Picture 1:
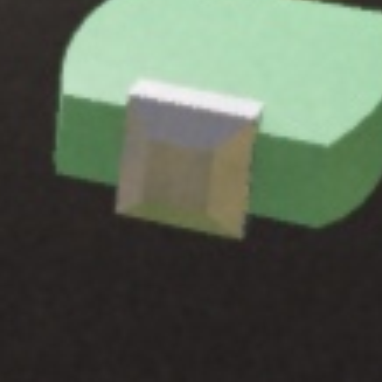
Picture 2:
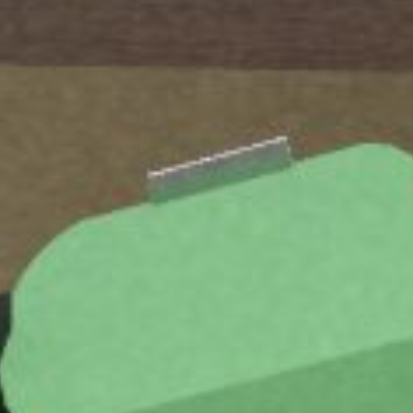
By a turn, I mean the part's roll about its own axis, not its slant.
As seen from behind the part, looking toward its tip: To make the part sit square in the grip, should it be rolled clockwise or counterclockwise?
Clockwise
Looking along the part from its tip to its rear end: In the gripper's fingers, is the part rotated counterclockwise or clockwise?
Clockwise
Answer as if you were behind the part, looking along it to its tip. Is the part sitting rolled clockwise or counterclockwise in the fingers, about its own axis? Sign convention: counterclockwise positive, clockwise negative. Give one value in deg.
+16
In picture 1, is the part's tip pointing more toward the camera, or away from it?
Toward
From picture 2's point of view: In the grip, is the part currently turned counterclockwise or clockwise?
Counterclockwise
